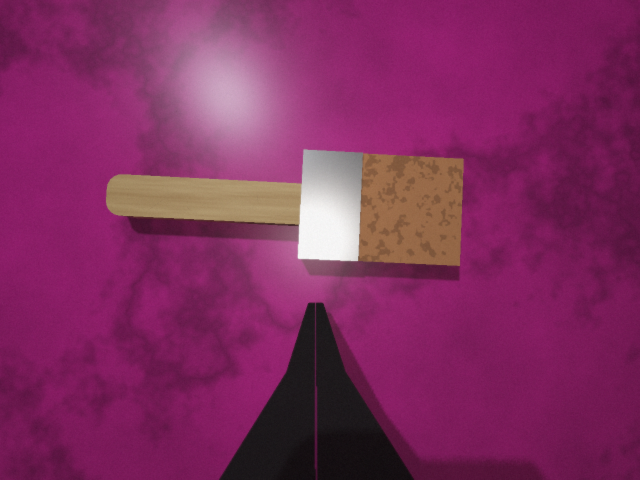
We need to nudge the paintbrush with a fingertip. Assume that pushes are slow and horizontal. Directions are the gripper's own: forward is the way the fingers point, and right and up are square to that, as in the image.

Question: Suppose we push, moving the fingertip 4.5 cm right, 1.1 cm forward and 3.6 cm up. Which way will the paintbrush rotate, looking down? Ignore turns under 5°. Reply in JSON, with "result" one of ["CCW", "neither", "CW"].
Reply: {"result": "CCW"}
